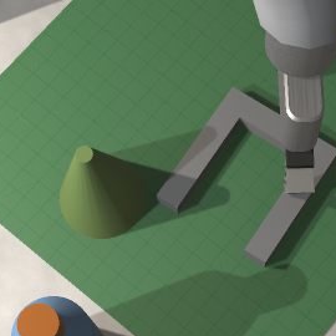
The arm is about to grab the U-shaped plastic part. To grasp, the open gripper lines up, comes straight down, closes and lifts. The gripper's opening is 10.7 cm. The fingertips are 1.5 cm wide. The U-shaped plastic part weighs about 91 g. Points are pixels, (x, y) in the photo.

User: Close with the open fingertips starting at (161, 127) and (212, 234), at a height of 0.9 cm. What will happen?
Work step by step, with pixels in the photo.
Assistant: Way in: clear.
The fingers overlap it by 0.7 cm from their tips.
Width at the pads: 3.3 cm
Once gripped, the pads press on it head-on.
Weight: about 91 g
Center of mass: (255, 165), 6.1 cm horizontally from the middle of where it's gripped
The pads can hold that.
Answer: It's held firmly, and lifts cleanly.
